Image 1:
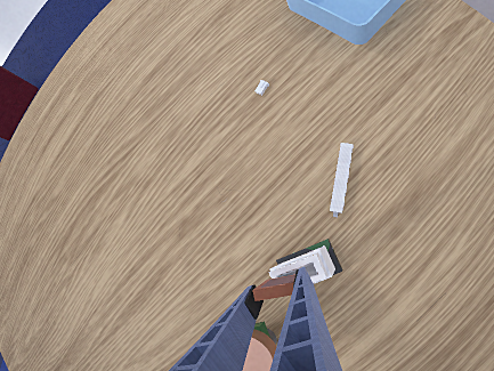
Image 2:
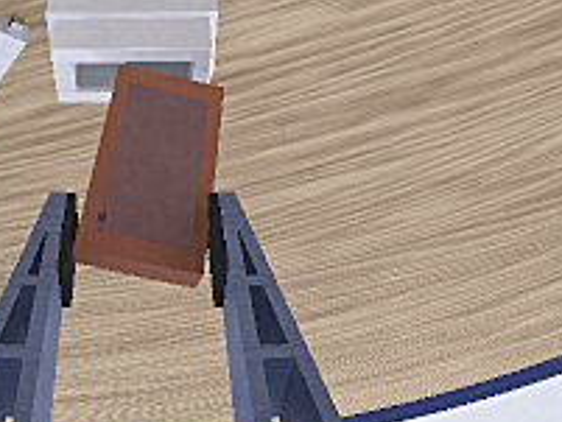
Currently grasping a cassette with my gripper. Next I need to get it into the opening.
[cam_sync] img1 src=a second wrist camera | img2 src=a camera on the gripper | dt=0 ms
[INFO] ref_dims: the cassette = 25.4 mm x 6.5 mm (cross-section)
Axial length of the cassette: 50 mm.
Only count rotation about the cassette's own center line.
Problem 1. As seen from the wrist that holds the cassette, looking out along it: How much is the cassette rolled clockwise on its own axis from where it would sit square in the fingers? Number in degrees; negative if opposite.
9.7
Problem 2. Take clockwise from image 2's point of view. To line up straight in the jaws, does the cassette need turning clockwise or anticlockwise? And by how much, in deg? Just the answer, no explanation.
9.7° anticlockwise
